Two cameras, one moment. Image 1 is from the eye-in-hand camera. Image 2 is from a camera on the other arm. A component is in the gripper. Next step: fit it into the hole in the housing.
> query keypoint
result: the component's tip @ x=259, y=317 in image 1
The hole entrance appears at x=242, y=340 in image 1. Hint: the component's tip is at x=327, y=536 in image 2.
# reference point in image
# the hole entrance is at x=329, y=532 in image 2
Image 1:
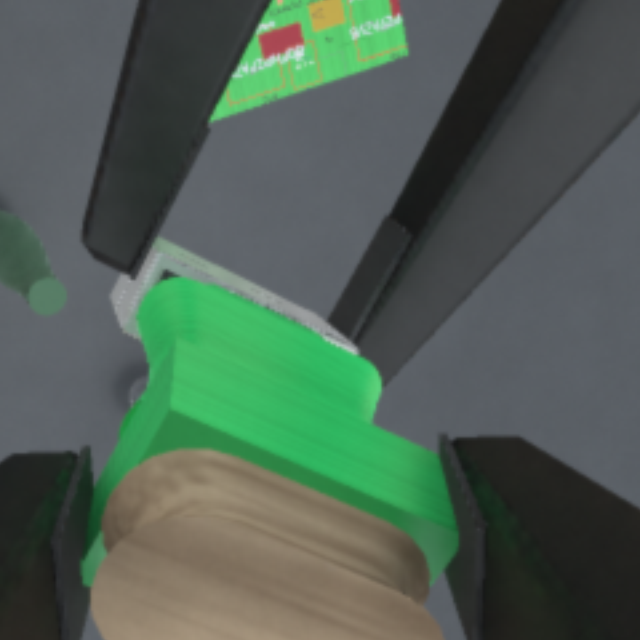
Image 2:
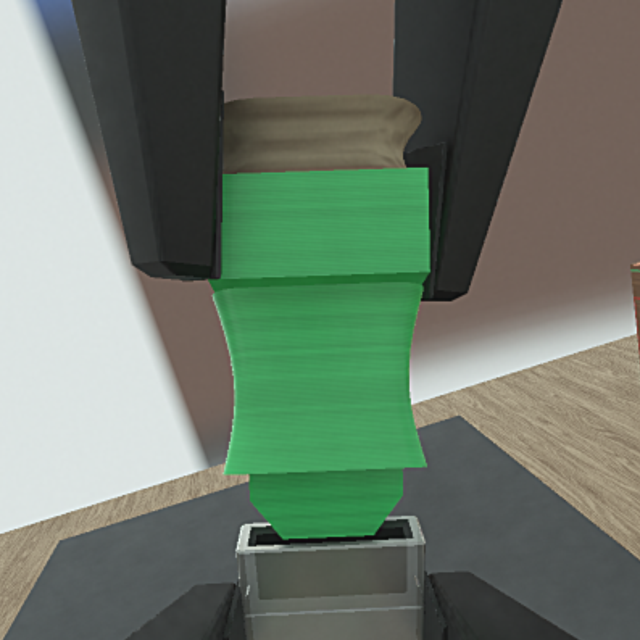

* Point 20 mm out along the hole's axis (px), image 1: x=271, y=376
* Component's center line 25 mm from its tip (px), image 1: x=263, y=419
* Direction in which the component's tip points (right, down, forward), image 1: [0.00, -0.51, 0.86]
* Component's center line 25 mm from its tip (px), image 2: x=321, y=372
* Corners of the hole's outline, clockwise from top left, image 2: x=256, y=528, x=402, y=521, x=406, y=536, x=253, y=543
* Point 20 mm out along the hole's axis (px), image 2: x=323, y=409
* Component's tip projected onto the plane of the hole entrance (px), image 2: x=328, y=542
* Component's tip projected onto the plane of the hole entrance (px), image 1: x=258, y=315
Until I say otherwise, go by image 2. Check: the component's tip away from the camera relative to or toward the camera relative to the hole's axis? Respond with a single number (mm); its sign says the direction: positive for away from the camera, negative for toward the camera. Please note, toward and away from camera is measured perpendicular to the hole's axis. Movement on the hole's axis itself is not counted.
-3.7
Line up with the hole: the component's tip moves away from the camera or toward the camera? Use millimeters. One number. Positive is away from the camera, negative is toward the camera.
+3.7
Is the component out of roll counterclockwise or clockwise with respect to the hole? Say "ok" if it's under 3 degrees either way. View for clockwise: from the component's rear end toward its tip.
ok
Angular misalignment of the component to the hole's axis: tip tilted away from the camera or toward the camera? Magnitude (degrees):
18 degrees toward
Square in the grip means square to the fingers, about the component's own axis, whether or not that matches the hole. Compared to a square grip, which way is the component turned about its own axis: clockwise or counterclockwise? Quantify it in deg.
30 degrees clockwise
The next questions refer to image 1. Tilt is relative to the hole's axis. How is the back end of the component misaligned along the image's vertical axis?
Tilted down
